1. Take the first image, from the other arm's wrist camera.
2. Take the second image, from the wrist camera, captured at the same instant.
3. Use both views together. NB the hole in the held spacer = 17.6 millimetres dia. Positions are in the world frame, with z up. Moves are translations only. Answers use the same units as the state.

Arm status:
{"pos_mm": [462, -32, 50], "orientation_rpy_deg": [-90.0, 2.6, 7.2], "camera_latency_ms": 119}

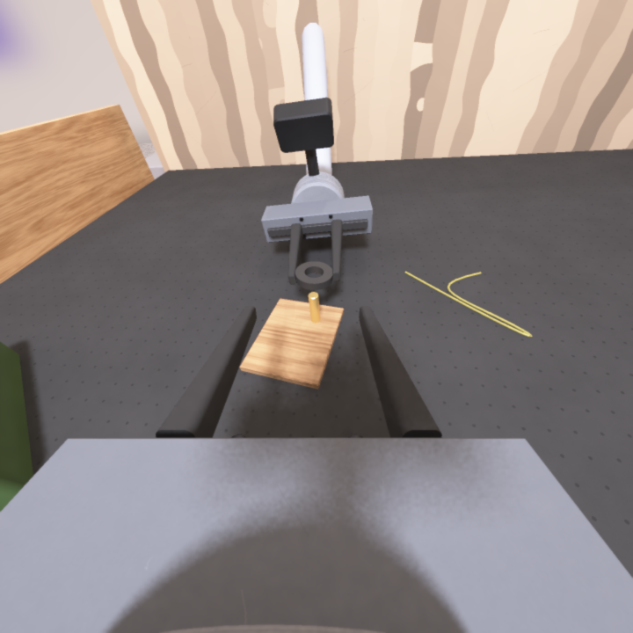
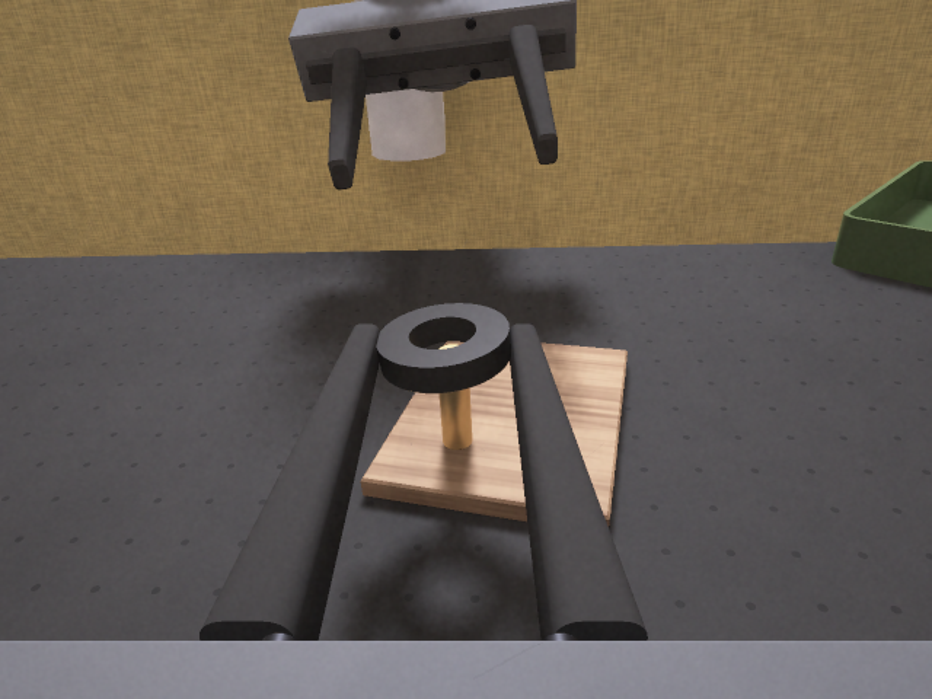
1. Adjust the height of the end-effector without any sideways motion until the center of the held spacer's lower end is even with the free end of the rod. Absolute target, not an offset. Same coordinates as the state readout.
[462, -32, 43]
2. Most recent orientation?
[-90.0, 2.6, 7.2]
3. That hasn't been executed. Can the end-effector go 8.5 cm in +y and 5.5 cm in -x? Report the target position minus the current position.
[-55, 85, 0]
